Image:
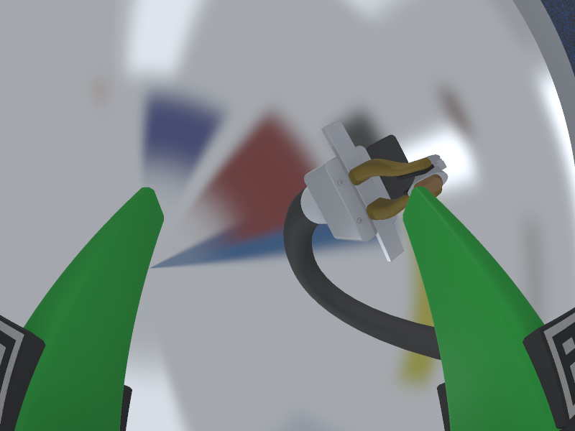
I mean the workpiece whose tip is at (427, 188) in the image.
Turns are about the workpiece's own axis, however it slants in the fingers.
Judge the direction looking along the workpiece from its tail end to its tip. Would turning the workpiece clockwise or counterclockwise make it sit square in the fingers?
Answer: counterclockwise

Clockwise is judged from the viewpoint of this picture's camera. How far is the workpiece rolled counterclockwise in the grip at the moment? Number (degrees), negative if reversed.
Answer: +4

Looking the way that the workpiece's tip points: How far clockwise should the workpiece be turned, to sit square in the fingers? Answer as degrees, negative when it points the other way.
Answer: -4
